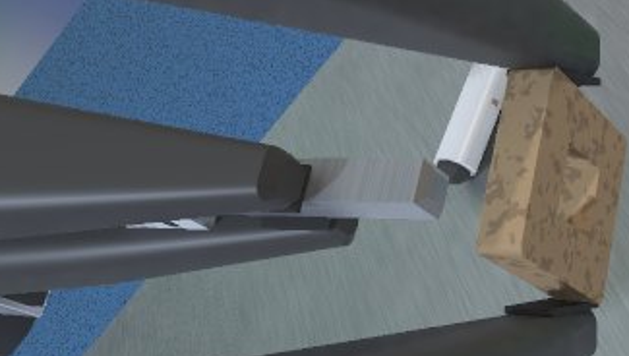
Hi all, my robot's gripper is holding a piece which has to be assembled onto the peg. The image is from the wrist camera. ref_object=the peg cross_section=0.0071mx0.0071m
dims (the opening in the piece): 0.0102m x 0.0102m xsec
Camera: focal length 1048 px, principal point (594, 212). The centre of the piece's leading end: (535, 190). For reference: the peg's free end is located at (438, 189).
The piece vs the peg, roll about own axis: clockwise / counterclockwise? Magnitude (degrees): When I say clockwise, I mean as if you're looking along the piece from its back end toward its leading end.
Counterclockwise, 2°
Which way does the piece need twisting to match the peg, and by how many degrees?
Clockwise, 2°
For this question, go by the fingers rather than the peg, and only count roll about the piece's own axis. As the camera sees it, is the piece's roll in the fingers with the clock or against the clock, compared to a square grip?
with the clock
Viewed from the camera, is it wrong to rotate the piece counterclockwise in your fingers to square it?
No
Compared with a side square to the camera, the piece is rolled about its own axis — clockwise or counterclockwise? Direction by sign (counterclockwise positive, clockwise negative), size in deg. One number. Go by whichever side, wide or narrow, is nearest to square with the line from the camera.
-20
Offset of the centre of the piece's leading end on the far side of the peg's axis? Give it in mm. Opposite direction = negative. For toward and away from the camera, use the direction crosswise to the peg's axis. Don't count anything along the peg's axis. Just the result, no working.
-0.6
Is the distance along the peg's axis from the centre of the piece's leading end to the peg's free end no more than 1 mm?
No
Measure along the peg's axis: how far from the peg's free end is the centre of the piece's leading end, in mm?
16.6 mm
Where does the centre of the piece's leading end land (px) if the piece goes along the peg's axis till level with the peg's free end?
(436, 189)
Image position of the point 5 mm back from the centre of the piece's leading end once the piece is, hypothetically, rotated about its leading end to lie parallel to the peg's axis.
(567, 190)
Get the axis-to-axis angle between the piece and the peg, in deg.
0°
